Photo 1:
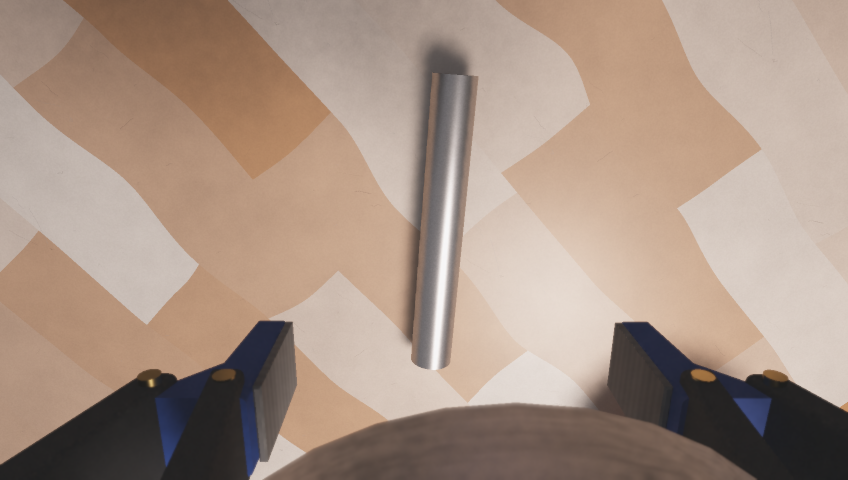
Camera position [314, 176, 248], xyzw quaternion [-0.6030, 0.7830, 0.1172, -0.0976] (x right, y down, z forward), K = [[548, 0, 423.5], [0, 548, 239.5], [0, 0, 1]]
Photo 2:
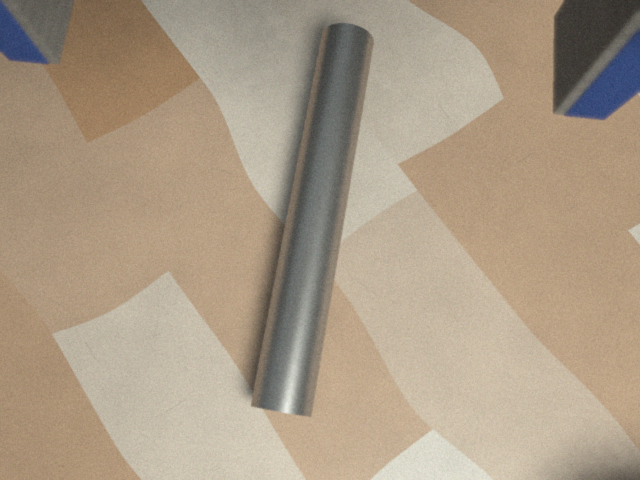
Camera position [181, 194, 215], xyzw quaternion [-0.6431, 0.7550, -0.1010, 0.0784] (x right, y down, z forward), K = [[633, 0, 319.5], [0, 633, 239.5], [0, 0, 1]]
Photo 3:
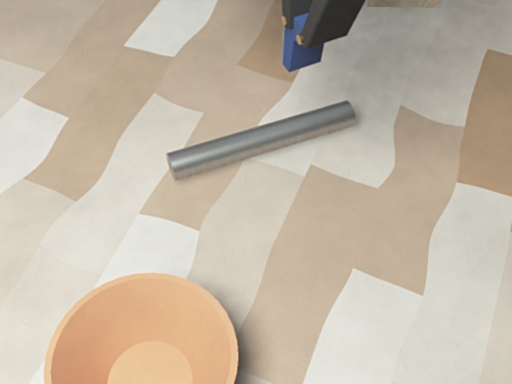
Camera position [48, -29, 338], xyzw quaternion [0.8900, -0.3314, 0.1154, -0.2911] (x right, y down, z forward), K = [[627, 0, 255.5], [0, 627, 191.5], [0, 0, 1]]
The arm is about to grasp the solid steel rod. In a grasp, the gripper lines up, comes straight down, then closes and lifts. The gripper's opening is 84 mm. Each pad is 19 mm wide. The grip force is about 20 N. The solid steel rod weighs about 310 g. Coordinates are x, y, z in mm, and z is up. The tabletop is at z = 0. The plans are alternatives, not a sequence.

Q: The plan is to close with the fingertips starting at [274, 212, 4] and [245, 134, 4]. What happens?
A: It's held firmly, and lifts cleanly.

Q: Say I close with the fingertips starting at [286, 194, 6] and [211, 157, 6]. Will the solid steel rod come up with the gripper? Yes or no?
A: Yes

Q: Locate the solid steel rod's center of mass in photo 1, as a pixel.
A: [442, 228]

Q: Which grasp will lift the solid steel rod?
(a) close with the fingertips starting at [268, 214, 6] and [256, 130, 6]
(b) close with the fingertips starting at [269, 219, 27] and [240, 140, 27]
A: (a)
